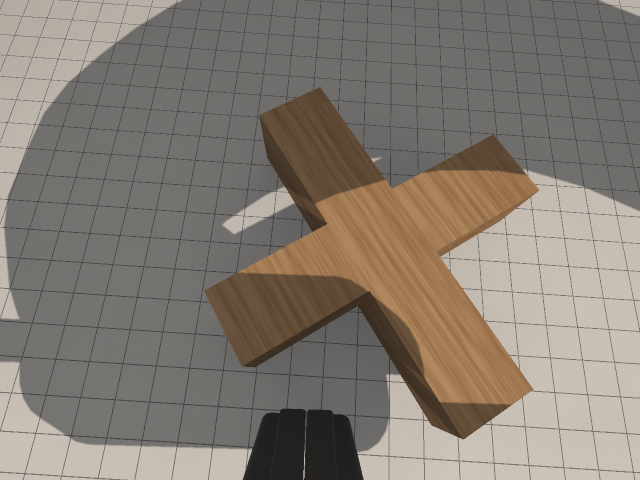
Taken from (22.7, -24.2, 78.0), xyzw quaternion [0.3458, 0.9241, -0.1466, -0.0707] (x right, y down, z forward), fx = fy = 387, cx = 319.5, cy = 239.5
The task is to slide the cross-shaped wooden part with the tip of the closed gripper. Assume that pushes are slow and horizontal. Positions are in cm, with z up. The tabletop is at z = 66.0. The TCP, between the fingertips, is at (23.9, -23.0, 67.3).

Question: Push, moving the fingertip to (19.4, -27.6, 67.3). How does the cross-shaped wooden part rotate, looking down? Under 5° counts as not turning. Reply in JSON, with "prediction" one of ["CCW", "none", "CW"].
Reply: {"prediction": "CW"}

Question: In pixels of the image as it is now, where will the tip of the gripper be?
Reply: (318, 203)

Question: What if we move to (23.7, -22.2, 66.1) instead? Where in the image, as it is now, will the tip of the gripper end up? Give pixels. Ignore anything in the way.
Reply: (327, 453)

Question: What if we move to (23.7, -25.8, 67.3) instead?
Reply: (240, 346)

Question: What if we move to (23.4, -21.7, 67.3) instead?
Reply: (354, 468)

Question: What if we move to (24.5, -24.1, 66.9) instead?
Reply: (258, 420)
